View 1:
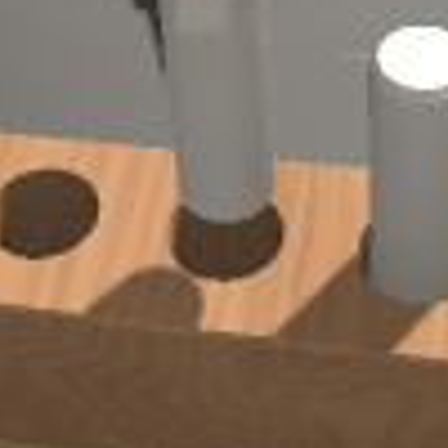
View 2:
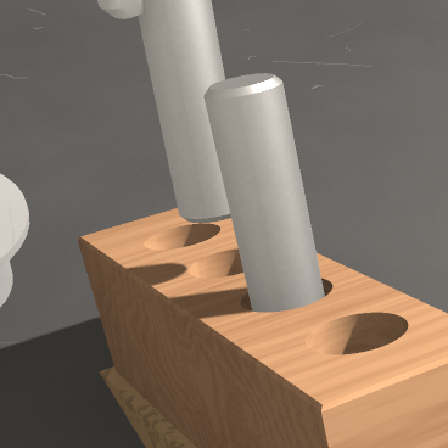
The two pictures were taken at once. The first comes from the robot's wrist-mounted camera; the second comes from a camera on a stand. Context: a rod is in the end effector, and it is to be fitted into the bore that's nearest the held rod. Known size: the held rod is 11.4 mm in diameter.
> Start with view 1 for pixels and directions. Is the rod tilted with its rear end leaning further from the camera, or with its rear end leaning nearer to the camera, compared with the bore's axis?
Further
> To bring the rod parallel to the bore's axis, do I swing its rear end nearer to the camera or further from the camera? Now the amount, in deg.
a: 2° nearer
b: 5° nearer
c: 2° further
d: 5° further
a
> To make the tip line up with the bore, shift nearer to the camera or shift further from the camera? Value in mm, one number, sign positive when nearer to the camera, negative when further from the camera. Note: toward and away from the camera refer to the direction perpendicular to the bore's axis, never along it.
-1.3
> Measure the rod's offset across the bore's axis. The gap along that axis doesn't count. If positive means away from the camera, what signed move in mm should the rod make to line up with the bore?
+1.3 mm
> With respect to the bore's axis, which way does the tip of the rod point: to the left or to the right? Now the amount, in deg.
Left, 1°
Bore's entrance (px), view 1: (225, 232)
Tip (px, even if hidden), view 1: (227, 190)
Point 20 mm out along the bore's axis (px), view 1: (213, 118)
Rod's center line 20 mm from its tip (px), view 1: (217, 64)
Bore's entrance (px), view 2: (229, 262)
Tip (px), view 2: (214, 214)
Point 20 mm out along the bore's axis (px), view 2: (202, 146)
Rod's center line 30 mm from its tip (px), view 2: (178, 25)
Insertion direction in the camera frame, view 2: [0.16, 0.88, 0.45]
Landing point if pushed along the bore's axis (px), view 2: (226, 265)
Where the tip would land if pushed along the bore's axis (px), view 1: (231, 240)
